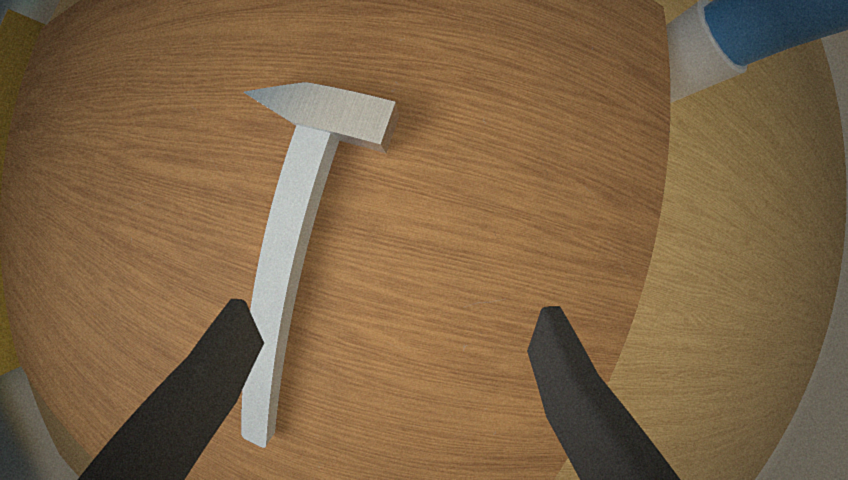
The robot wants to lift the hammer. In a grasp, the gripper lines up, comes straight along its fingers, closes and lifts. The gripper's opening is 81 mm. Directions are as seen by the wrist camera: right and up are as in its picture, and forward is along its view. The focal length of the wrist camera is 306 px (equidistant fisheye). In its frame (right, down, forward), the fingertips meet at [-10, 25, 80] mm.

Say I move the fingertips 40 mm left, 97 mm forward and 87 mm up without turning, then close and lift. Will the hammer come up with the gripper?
Yes.

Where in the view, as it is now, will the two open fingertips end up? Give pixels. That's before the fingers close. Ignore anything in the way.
[284, 144] and [409, 138]

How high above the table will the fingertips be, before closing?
9 mm

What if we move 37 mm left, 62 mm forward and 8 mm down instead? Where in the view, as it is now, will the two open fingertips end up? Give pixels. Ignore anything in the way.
[257, 302] and [411, 310]

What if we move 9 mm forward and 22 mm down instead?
[276, 378] and [518, 387]
